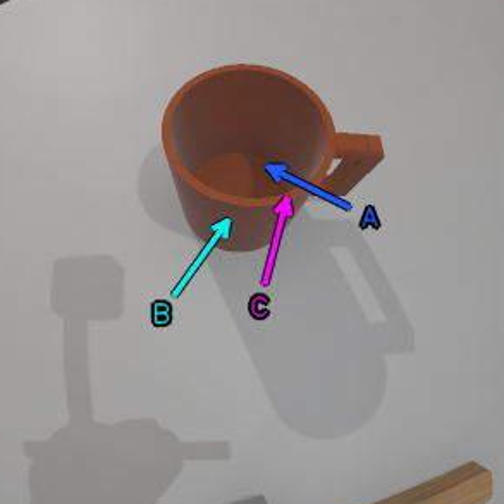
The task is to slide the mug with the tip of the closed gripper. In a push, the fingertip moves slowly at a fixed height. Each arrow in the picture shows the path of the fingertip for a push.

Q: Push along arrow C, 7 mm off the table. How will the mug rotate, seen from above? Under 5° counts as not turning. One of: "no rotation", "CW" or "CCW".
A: CCW
